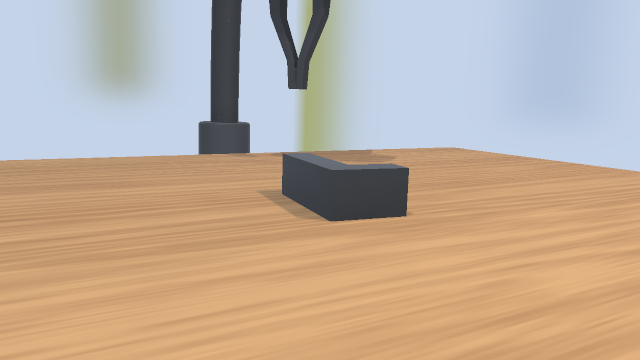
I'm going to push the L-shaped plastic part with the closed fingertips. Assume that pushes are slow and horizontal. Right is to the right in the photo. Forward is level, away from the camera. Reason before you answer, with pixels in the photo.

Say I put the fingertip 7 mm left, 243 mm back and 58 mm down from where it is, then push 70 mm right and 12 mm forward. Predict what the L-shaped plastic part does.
Center of mass: (332, 184)
Path: (261, 189) to (390, 188)
Looking along the push, its line passes 24 mm right of the center of mass.
Pushing on the right turns it counterclockwise.
Answer: It slides, and turns counterclockwise by about 45° (seen from above).
